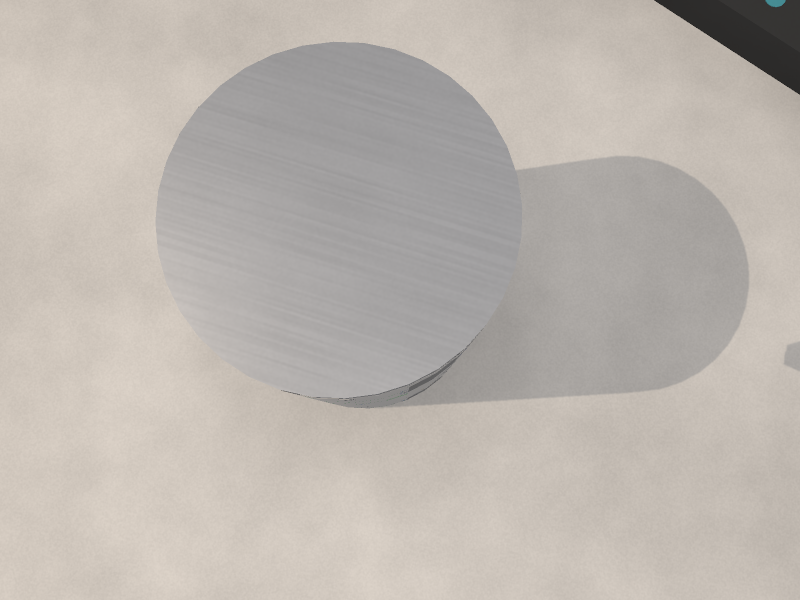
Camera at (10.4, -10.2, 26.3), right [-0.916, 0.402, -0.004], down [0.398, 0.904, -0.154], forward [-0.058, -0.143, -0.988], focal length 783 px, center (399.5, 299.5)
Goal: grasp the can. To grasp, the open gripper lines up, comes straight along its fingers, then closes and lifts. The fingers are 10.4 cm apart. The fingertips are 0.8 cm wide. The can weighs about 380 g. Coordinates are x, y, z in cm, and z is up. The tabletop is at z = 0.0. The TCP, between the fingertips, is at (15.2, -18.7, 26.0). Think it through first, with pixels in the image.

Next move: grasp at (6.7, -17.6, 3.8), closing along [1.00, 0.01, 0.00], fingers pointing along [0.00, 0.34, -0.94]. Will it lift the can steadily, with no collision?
Open fingertips: (255, 214) and (571, 77)
Their height above the table: 3.8 cm
Way in: a finger hits the can at (246, 201).
Answer: No.
